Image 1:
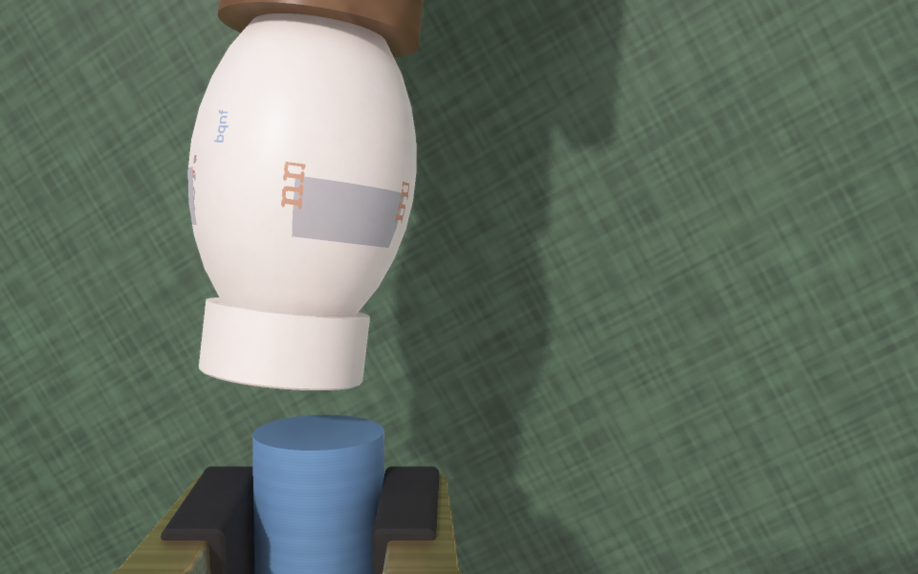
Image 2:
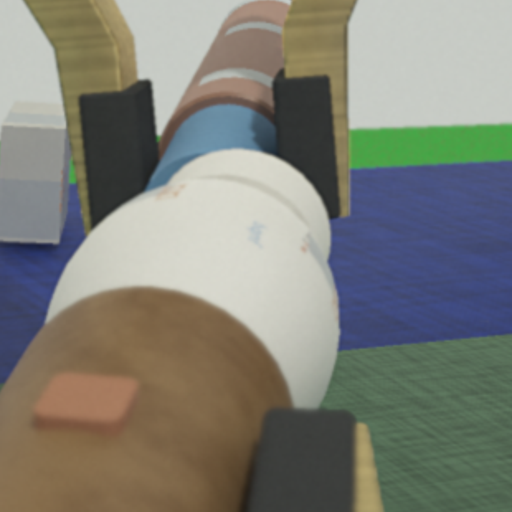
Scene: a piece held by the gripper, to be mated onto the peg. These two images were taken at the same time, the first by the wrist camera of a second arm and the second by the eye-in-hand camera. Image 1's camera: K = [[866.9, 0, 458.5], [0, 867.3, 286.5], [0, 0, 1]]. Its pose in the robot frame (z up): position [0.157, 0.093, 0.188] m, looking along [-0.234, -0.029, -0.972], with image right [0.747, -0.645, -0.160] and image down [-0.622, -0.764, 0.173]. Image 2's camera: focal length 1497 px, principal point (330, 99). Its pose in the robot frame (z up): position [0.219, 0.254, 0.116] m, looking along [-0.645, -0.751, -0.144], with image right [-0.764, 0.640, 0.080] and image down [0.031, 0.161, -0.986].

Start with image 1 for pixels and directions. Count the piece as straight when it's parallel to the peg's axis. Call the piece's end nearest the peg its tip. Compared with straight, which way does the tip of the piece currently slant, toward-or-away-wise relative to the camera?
Toward the camera

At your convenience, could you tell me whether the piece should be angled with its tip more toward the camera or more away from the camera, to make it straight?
Away
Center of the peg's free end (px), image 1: (319, 431)
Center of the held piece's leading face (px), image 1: (282, 375)
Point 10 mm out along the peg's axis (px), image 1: (318, 366)
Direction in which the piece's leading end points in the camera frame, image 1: [-0.12, 0.99, 0.04]
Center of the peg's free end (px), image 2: (208, 220)
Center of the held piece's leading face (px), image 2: (242, 233)
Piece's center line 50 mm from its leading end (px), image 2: (156, 411)
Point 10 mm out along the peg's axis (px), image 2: (200, 242)
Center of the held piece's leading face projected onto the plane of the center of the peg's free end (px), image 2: (246, 215)
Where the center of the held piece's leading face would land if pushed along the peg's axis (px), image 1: (282, 431)

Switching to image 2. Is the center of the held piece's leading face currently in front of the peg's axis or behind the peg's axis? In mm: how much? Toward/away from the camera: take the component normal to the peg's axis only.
In front, 2.4 mm

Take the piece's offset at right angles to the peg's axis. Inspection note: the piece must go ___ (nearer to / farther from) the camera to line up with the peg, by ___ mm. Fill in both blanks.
Farther from, 2.4 mm

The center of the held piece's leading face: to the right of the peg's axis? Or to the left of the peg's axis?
Right
